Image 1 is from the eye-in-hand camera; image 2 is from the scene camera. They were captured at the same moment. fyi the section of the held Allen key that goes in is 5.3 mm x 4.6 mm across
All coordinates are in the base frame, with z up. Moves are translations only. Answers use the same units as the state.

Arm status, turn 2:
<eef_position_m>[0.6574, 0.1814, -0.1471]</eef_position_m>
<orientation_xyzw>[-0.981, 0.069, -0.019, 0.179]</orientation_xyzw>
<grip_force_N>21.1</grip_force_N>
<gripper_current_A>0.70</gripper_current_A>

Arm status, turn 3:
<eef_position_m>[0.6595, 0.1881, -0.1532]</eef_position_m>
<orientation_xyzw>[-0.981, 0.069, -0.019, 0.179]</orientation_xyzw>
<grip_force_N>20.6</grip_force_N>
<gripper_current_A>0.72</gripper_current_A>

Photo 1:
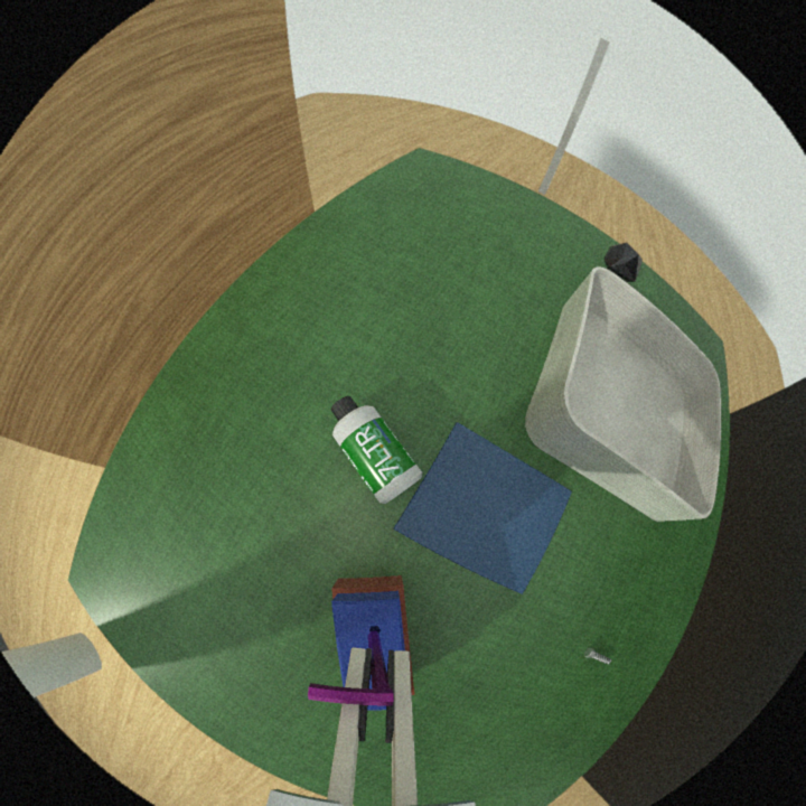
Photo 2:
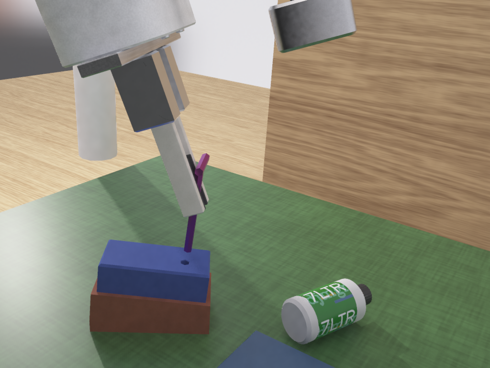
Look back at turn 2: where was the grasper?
[0.6574, 0.1814, -0.1471]
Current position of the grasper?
[0.6595, 0.1881, -0.1532]
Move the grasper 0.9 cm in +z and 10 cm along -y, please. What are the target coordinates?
[0.6595, 0.0881, -0.1442]
